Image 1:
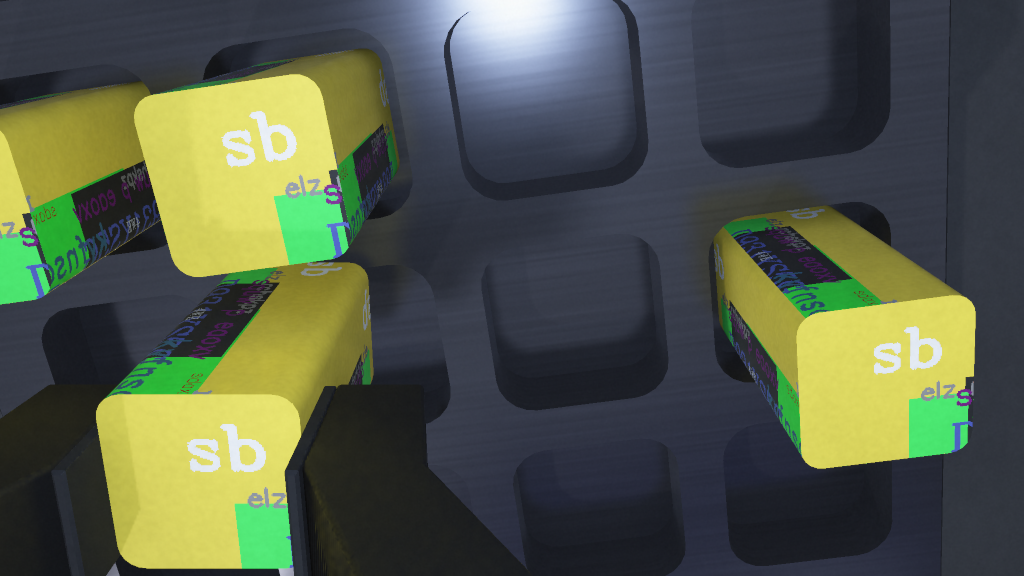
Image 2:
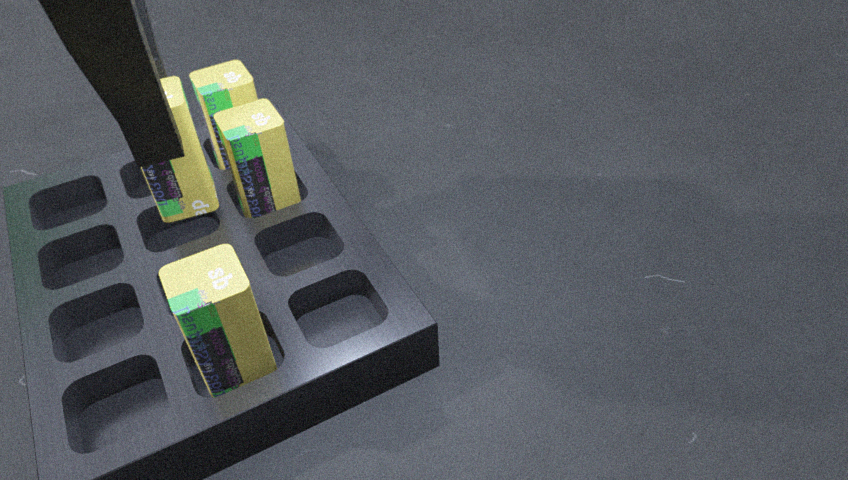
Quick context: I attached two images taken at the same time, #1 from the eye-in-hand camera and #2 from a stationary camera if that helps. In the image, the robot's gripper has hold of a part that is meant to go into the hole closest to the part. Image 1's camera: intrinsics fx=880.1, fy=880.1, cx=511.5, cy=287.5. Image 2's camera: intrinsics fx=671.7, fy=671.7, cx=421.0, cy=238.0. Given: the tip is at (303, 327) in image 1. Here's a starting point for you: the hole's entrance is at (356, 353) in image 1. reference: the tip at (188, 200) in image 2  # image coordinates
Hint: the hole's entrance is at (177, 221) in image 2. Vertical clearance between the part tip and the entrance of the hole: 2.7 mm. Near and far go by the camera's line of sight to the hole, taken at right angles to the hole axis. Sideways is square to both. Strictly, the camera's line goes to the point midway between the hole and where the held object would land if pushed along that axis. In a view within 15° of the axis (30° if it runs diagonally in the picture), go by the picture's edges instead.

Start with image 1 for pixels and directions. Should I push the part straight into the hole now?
No. Roll the part 8° counterclockwise, as seen from its back end. Move the part 9 mm right. Then slide it straight in.
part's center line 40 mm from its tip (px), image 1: (217, 466)
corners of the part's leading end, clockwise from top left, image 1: (228, 262), (367, 262), (374, 388), (242, 388)
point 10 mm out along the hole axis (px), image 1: (344, 381)
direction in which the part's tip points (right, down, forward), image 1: [0.00, -0.32, 0.95]
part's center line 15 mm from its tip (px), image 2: (176, 167)
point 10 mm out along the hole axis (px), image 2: (169, 199)
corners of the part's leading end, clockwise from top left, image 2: (158, 191), (212, 177), (220, 209), (163, 224)
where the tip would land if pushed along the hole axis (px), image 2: (190, 205)
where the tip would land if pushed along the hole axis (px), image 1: (307, 320)
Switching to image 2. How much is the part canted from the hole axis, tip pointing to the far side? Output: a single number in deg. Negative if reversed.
0
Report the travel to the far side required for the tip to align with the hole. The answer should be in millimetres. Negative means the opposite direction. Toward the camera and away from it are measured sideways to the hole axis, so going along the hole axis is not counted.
-6
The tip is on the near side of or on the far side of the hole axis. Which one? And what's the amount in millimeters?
far side, 6 mm
